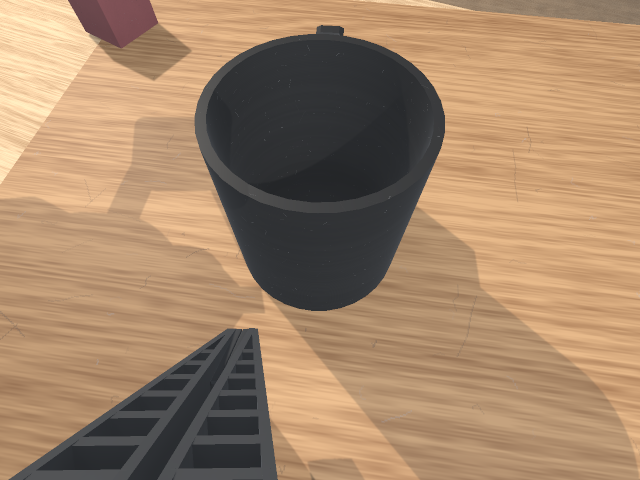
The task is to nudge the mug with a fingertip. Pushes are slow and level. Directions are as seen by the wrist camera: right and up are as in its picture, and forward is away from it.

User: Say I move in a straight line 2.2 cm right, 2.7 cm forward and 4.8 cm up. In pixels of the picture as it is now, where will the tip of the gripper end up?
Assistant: (306, 213)

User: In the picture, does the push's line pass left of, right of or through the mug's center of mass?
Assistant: Through it

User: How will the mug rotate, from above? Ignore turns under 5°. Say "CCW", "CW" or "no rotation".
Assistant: no rotation

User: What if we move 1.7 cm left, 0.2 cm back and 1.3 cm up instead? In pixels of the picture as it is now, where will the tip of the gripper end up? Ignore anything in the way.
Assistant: (193, 306)

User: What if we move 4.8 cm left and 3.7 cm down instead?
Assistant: (109, 444)

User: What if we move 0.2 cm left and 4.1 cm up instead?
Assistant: (237, 227)

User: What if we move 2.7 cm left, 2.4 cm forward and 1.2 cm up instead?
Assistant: (192, 299)

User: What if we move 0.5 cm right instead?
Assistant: (257, 342)
